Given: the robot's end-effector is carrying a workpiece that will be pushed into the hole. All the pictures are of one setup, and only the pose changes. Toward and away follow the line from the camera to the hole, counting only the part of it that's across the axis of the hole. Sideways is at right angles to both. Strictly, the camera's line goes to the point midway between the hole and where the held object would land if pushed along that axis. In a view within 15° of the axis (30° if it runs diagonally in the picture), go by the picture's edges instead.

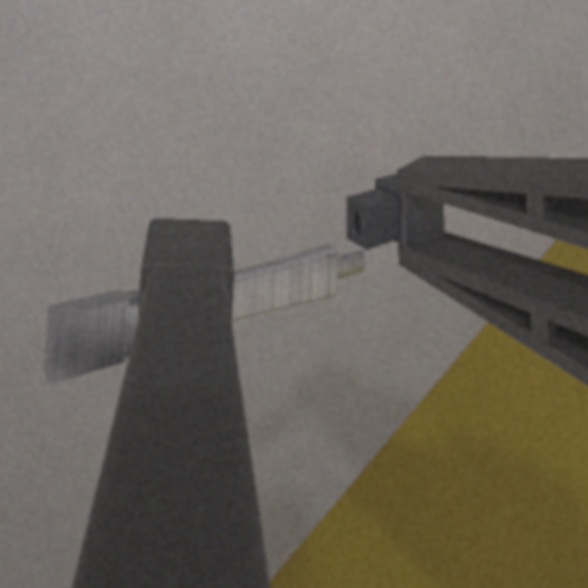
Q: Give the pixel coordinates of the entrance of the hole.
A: (356, 223)

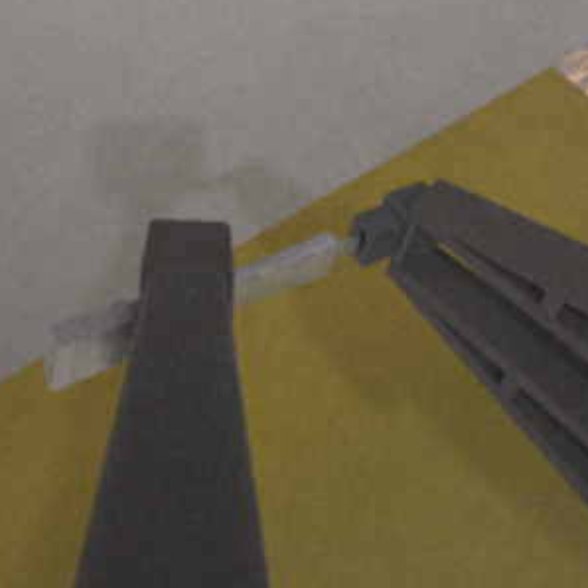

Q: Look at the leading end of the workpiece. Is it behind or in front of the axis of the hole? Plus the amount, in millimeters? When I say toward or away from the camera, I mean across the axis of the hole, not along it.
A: 0 mm

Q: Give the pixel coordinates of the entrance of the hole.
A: (359, 240)

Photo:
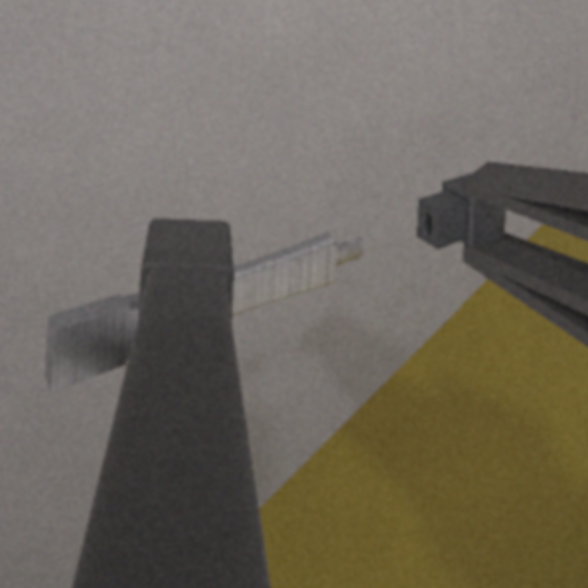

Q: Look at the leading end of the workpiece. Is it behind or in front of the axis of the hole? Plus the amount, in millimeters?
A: 0 mm

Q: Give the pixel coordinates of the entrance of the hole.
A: (427, 223)

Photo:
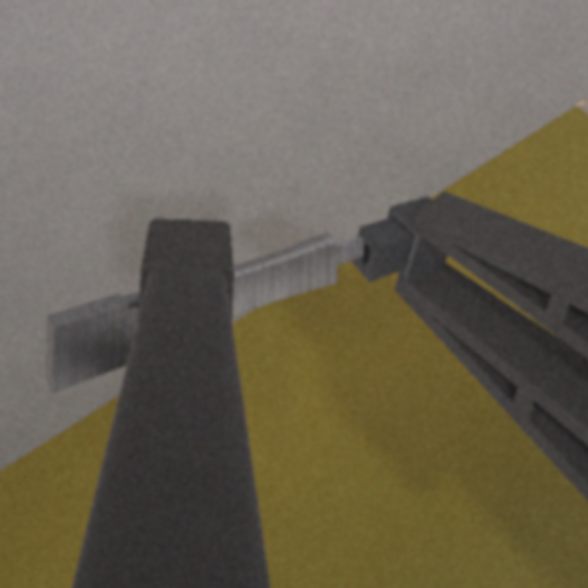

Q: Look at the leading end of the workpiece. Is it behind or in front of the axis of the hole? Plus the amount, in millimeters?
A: in front, 2 mm

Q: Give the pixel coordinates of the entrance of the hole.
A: (364, 254)

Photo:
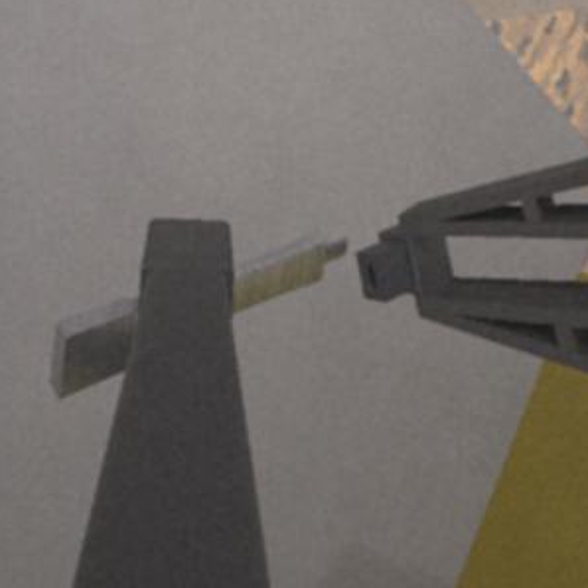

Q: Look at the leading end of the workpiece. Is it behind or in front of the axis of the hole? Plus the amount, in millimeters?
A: behind, 1 mm

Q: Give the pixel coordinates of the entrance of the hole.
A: (370, 276)
